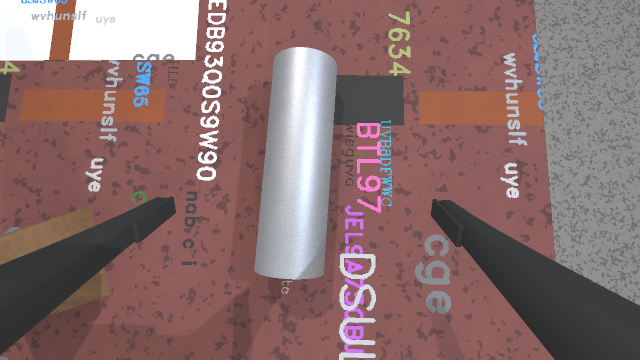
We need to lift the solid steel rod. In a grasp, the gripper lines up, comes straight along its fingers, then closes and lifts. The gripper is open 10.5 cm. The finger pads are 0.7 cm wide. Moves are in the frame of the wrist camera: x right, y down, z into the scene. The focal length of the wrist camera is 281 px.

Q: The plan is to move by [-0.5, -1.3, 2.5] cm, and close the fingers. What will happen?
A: The fingers miss it, and close on air.
